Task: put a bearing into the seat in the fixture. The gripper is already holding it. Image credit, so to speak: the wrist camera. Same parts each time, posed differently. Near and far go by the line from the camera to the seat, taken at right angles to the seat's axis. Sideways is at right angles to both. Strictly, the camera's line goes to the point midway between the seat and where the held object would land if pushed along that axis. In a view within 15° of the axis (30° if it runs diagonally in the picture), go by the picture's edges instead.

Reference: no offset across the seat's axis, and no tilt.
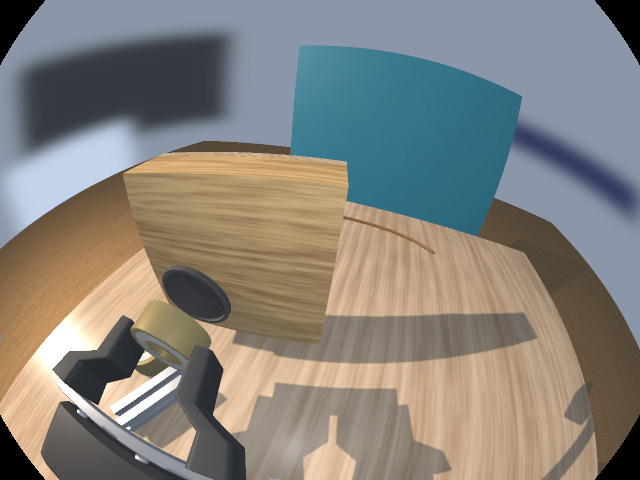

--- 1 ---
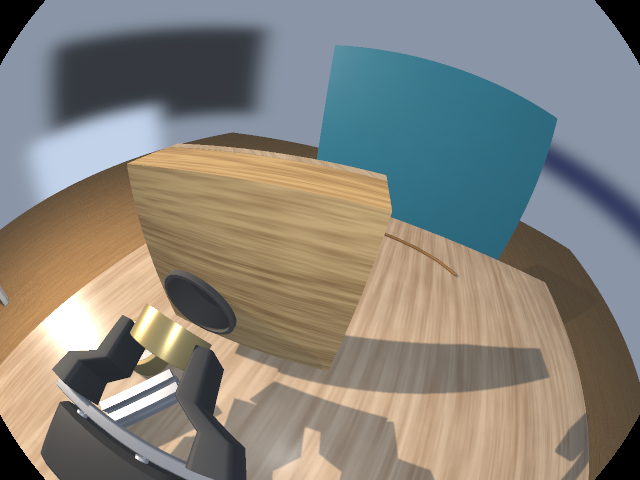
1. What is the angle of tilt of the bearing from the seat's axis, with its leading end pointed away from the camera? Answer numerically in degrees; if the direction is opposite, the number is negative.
-17
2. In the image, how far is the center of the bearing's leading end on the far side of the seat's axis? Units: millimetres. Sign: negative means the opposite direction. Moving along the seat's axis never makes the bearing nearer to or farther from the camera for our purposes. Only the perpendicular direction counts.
4
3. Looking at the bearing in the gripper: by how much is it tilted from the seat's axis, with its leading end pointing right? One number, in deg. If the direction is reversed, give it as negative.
-7
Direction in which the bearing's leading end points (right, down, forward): [0.31, -0.74, 0.60]

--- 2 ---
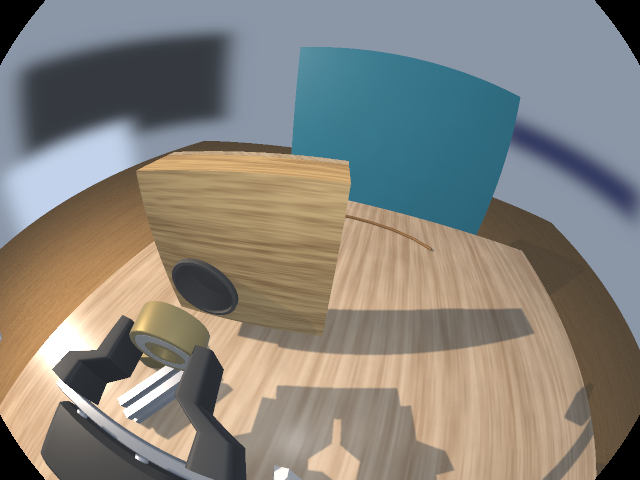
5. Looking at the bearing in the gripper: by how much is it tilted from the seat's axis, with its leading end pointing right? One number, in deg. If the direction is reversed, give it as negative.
-7
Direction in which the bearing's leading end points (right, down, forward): [-0.05, -0.58, 0.81]
